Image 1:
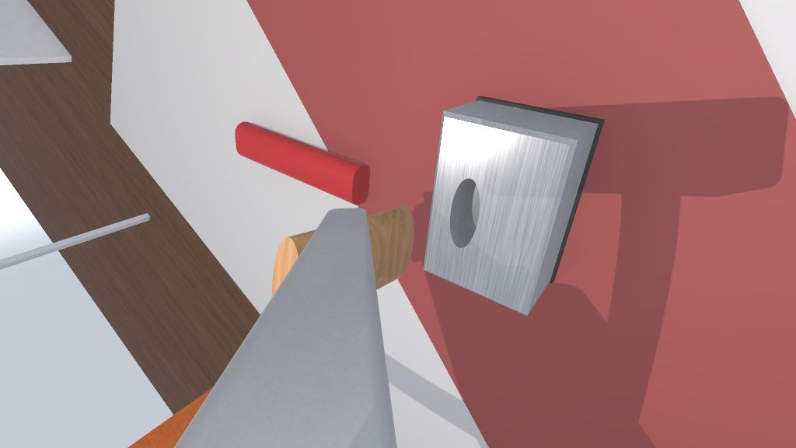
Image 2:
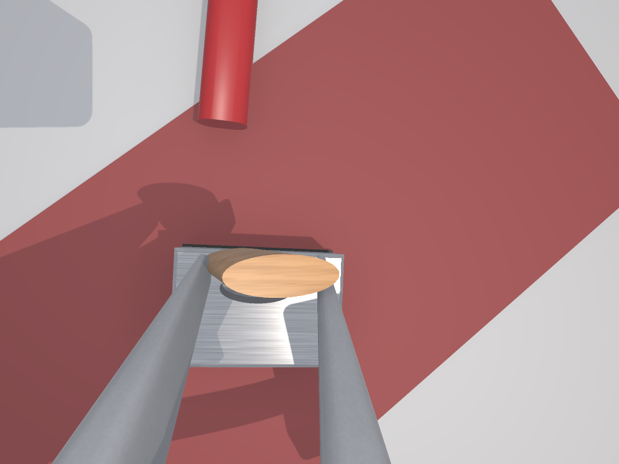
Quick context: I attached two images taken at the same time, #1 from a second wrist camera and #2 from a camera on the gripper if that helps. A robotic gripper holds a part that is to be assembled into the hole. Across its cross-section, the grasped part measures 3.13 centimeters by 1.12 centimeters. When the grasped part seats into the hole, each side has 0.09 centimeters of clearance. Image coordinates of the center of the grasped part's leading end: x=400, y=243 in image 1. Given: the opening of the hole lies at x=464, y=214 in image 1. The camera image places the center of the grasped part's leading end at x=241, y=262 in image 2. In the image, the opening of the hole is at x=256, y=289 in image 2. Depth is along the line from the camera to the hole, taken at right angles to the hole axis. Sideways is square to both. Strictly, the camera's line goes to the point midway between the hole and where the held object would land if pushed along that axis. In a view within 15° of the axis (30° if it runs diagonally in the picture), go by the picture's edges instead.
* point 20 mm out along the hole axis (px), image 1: x=441, y=231
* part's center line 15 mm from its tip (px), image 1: x=379, y=251
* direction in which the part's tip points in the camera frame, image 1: [0.54, -0.18, 0.82]
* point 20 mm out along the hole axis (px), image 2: x=257, y=294
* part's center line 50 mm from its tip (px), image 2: x=273, y=272
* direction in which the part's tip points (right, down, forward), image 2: [-0.33, 0.01, 0.94]
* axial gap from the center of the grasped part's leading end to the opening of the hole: 28 mm
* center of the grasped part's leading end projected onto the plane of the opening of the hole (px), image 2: x=242, y=259
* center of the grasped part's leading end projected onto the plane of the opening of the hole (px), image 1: x=435, y=219

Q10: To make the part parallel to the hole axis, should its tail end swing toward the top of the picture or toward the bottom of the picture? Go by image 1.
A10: down

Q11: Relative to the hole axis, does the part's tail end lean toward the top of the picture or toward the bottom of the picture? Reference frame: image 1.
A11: up

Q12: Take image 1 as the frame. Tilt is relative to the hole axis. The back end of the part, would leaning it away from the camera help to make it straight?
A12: Yes

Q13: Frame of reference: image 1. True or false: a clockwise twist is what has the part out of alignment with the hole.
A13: False

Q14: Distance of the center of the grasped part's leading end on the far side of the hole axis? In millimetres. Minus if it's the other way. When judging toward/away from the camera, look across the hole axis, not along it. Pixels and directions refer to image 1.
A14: 14

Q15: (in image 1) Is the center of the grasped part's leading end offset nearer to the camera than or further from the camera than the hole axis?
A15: further

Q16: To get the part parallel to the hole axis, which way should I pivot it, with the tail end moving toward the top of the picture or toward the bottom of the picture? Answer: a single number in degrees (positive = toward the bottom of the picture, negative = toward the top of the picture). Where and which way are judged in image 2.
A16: -1
